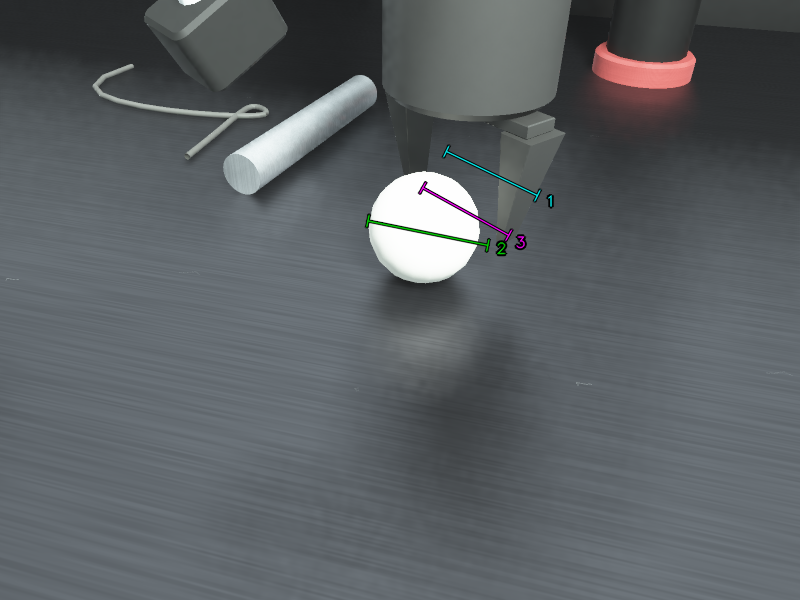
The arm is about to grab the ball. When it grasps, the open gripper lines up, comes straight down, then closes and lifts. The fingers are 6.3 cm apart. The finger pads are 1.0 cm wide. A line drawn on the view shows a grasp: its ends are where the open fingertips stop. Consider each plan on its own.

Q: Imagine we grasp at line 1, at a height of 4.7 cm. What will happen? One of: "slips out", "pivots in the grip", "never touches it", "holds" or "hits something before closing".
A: never touches it

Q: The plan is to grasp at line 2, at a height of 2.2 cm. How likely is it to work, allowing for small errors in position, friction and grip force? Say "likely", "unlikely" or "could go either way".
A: likely
